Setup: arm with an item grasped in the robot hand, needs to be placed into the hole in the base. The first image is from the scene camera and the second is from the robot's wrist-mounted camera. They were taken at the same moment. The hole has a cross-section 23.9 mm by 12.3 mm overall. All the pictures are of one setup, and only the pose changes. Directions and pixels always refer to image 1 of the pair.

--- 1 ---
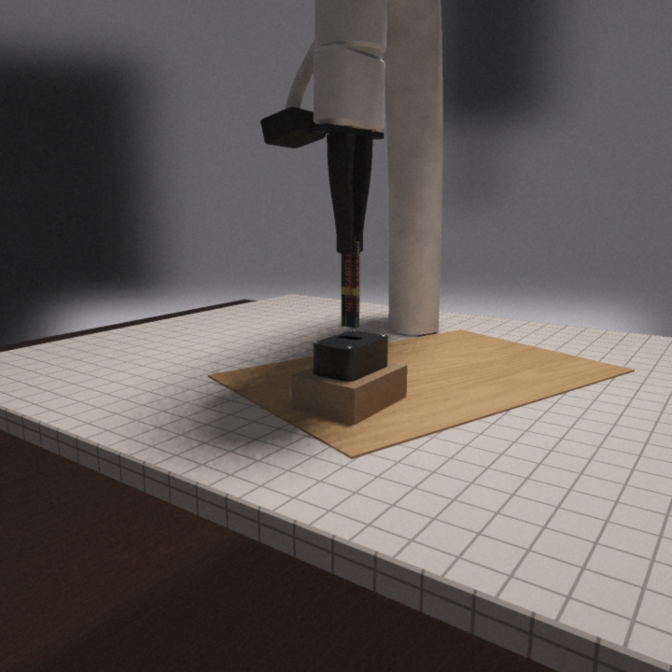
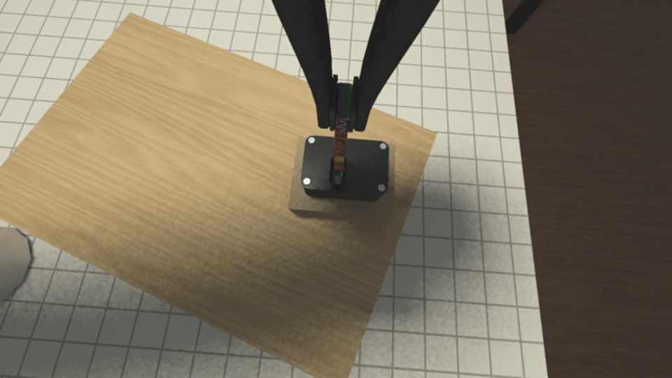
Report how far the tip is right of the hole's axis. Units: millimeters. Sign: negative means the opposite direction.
0.0

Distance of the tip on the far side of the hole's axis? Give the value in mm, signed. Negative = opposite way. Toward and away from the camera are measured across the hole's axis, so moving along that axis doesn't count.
0.0

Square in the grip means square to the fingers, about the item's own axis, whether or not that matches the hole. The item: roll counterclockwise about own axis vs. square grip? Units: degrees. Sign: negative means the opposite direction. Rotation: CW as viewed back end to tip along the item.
0

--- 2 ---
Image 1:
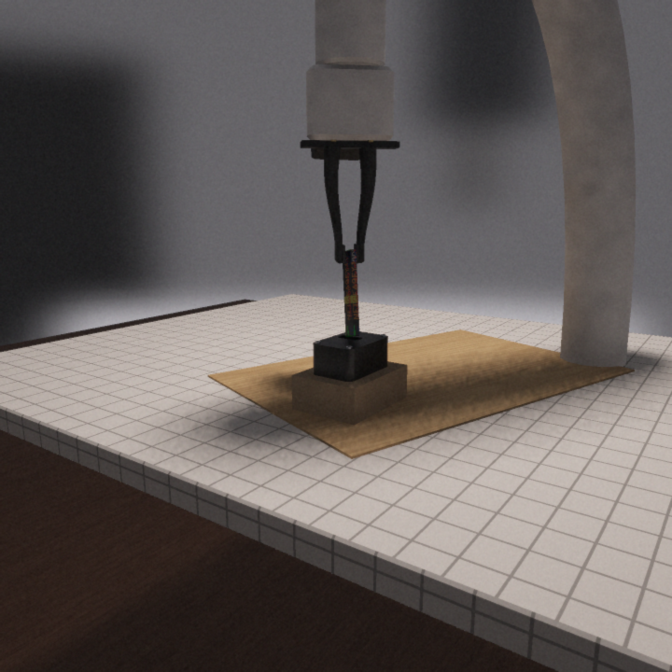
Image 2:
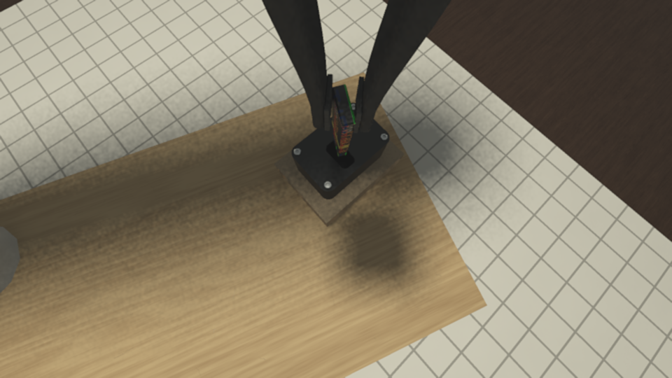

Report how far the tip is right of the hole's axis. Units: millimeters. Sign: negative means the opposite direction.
2.5

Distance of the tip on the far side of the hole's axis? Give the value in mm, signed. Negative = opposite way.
-6.3

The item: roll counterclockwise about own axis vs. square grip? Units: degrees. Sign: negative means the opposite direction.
19

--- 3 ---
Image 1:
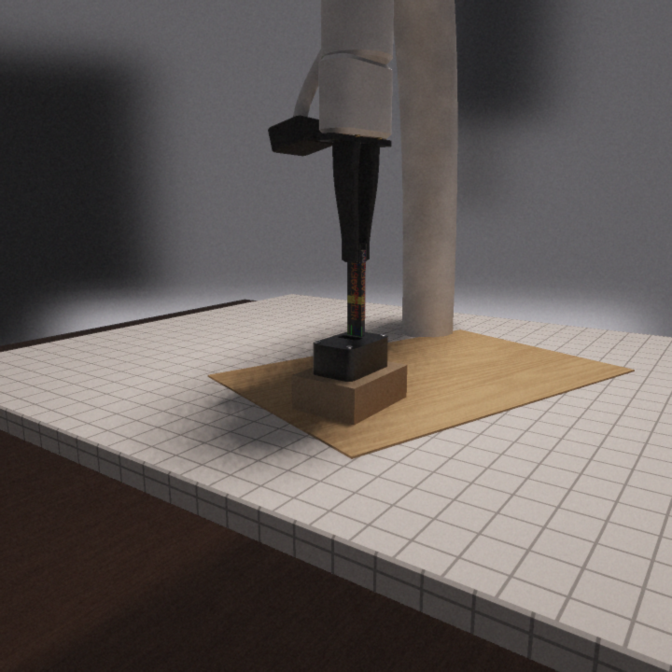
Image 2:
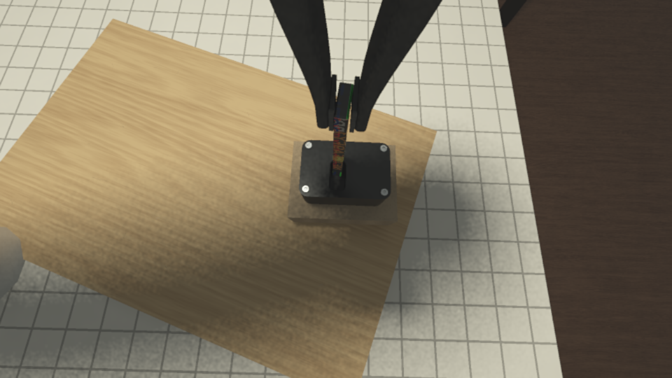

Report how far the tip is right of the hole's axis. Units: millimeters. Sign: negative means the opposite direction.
5.7

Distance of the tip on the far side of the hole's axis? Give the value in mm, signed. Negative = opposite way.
-4.0

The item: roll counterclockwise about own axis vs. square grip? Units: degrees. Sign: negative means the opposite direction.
-4

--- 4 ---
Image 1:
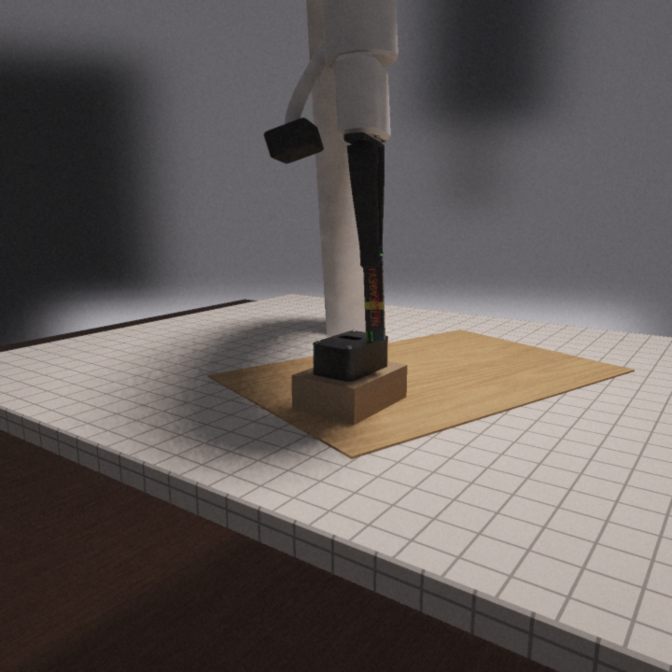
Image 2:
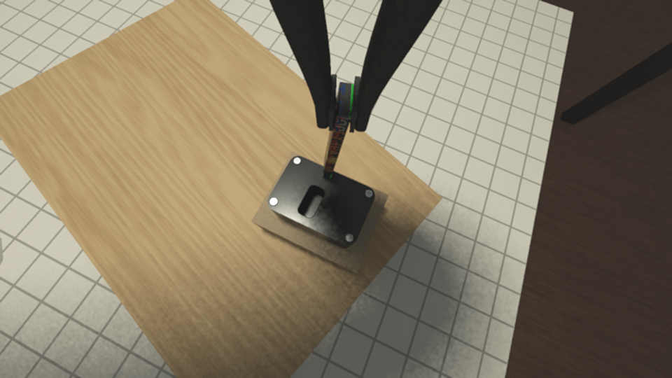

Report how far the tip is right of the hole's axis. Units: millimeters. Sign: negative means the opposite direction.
24.9

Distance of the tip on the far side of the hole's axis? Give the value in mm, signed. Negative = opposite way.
-15.1

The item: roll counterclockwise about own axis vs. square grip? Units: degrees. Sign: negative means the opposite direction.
0
